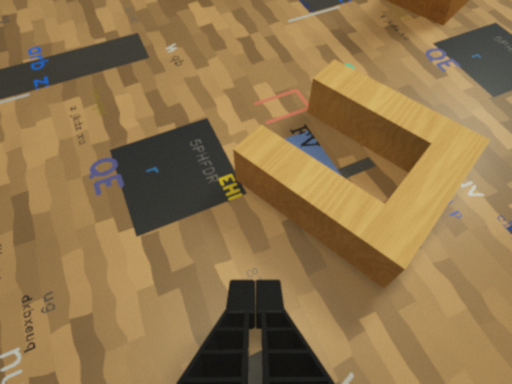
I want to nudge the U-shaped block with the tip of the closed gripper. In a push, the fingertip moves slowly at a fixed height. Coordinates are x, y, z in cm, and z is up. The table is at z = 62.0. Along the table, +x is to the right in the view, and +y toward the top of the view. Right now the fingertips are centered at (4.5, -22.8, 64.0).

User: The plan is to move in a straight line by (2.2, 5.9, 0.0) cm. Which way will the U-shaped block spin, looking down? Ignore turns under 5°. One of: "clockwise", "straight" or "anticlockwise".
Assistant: clockwise
